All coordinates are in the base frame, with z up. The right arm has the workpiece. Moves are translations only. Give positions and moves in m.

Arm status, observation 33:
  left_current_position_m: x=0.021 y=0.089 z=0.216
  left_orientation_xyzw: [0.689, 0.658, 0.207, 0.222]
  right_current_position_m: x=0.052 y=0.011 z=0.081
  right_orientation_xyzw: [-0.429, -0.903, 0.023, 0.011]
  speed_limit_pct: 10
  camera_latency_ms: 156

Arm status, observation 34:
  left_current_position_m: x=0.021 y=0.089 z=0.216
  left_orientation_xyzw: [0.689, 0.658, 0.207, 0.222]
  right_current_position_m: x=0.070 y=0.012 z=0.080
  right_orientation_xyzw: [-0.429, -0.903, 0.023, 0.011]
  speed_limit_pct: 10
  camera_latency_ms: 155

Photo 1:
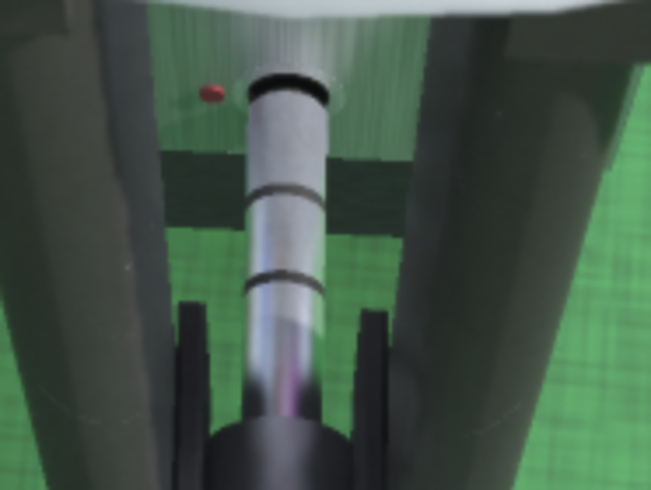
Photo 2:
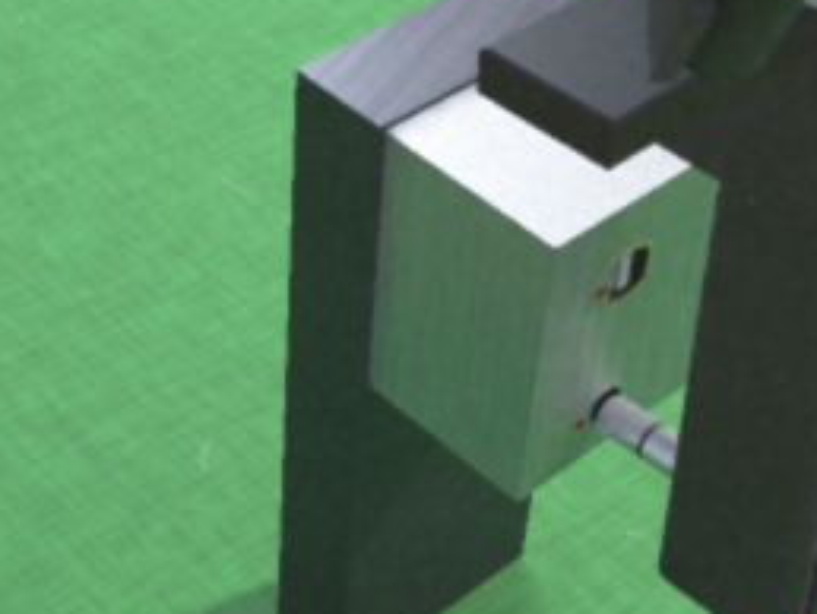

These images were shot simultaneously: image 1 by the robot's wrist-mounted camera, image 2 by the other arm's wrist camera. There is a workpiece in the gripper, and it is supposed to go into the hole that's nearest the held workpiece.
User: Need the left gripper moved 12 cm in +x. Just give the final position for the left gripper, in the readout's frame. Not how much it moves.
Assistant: x=0.141 y=0.089 z=0.216
